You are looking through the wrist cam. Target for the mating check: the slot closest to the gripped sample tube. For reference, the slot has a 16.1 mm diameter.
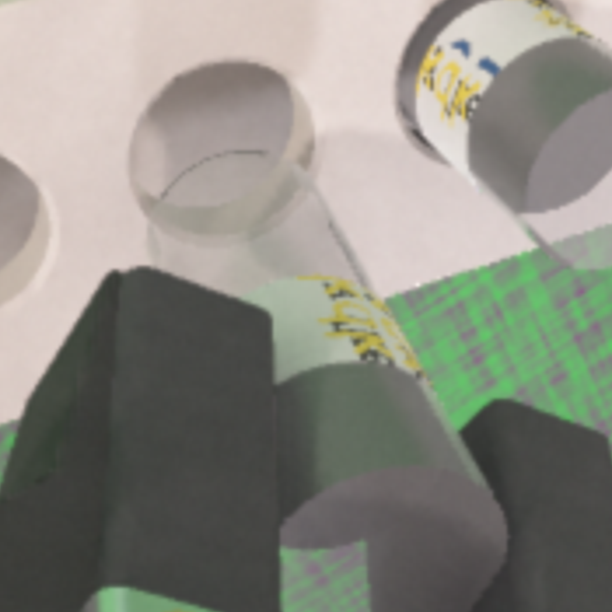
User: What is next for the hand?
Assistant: Tilt the gripped sample tube's rear end 4.7° right, pivoting on its tip. Shift the gripped sample tube 2 mm right and 3 mm toward the top of the picture. Then slide it straight in.
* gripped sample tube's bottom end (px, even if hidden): [235, 229]
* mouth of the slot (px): [228, 154]
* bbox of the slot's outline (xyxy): [136, 64, 317, 239]
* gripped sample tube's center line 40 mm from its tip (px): [382, 568]
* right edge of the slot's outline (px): [317, 143]
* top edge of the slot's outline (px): [228, 64]
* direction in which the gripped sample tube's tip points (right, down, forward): [-0.20, -0.55, 0.81]
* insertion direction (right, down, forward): [-0.28, -0.51, 0.81]
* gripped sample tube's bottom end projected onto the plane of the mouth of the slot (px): [209, 188]
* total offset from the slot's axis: 3 mm
